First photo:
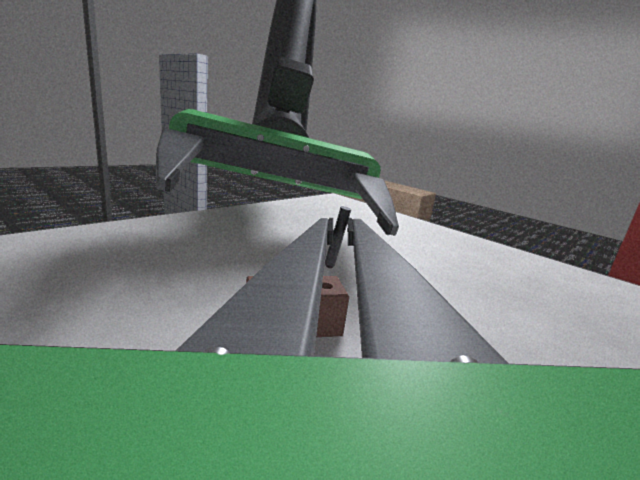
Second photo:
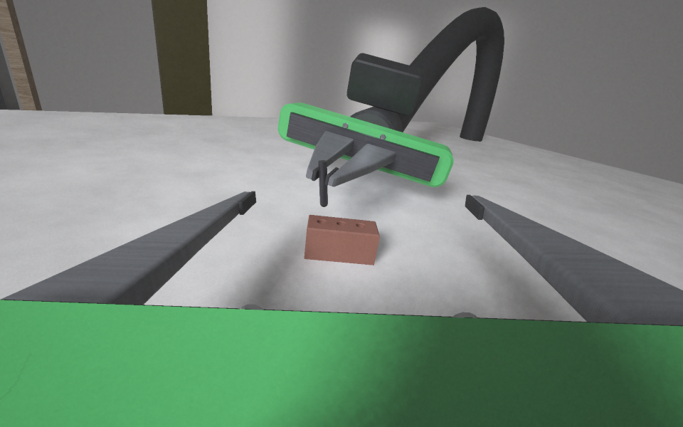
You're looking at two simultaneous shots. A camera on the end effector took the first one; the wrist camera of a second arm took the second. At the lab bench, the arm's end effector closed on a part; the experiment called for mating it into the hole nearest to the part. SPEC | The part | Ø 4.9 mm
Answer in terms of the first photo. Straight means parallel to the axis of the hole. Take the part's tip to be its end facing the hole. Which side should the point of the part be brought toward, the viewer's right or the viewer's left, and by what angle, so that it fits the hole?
The viewer's right, 8°

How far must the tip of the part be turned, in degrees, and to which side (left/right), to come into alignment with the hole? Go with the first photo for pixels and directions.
8 degrees, right
